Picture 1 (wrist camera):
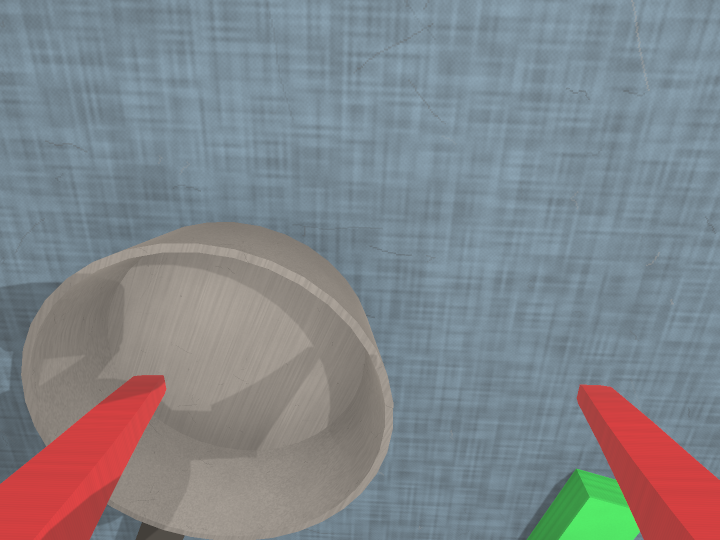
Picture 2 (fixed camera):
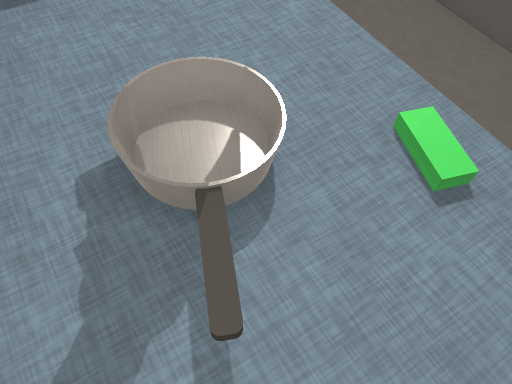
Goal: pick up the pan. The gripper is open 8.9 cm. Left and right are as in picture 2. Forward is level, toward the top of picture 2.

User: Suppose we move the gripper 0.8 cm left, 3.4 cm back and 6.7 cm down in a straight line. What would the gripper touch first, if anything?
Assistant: Nothing
